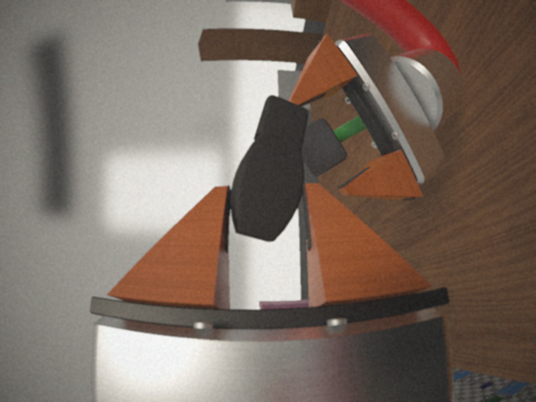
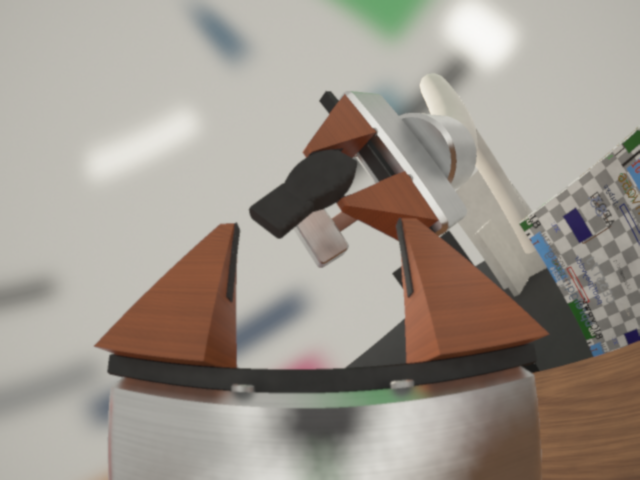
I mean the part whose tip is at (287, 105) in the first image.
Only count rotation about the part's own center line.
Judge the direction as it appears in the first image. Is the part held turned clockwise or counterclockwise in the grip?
Clockwise

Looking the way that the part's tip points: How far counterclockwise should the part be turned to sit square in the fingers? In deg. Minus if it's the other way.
+19

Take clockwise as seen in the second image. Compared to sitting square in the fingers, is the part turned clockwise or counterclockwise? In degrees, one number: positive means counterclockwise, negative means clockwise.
+19

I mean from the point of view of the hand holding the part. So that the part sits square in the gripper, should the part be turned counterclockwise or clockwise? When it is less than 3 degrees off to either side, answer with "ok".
Counterclockwise
